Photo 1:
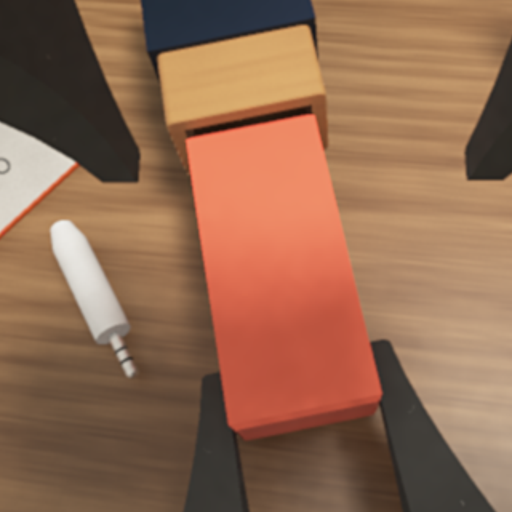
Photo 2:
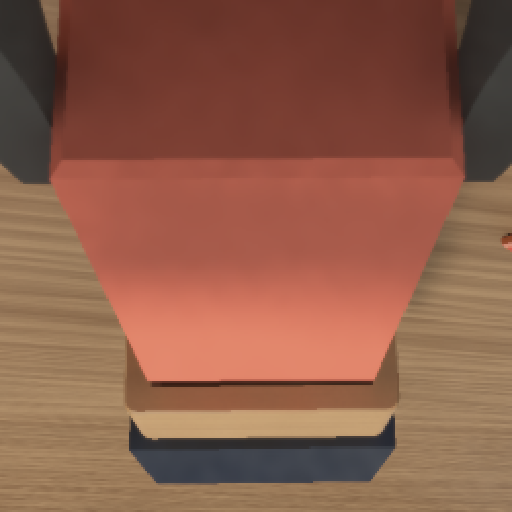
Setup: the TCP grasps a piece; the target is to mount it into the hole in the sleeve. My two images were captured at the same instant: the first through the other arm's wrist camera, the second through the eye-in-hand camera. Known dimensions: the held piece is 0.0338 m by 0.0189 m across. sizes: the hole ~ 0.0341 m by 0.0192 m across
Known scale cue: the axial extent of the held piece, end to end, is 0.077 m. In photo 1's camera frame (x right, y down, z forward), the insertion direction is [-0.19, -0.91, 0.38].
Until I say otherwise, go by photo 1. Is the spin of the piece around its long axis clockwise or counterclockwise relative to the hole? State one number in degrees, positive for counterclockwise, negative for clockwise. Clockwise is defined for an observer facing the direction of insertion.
-1

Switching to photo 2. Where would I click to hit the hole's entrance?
(260, 325)

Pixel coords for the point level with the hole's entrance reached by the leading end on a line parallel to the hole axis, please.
(260, 325)

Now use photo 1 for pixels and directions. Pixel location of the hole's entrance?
(252, 138)

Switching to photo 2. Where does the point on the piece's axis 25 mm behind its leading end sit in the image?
(259, 269)

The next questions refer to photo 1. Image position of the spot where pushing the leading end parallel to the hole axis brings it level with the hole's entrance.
(252, 138)

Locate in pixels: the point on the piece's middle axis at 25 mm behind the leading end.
(269, 223)

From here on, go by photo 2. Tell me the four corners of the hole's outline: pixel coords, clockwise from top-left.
(152, 268), (367, 265), (372, 384), (150, 387)

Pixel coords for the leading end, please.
(260, 321)

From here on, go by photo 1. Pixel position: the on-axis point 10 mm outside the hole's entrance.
(258, 168)

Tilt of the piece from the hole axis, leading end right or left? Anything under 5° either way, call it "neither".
neither

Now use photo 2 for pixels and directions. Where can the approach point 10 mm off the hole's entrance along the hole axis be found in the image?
(260, 307)

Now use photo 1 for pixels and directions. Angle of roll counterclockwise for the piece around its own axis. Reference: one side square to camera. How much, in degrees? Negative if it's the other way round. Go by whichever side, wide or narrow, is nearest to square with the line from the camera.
1

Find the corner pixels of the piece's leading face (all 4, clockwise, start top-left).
(191, 137), (308, 114), (311, 149), (203, 170)

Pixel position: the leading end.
(253, 143)
